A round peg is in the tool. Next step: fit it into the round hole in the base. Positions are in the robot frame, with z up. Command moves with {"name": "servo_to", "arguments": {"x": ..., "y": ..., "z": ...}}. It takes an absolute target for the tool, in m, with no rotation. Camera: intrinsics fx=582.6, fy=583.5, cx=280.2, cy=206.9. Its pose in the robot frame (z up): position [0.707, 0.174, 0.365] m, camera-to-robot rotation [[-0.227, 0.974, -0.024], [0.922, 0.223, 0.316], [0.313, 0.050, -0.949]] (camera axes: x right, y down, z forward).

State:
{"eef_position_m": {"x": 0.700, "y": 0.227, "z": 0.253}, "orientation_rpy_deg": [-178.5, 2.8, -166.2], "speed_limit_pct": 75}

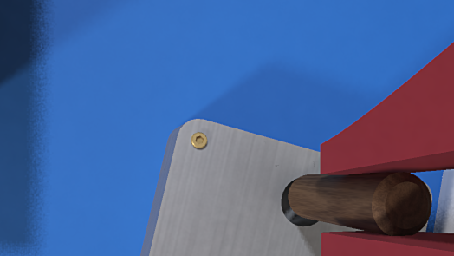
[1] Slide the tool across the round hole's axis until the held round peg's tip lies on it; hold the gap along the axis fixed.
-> {"name": "servo_to", "arguments": {"x": 0.702, "y": 0.228, "z": 0.253}}
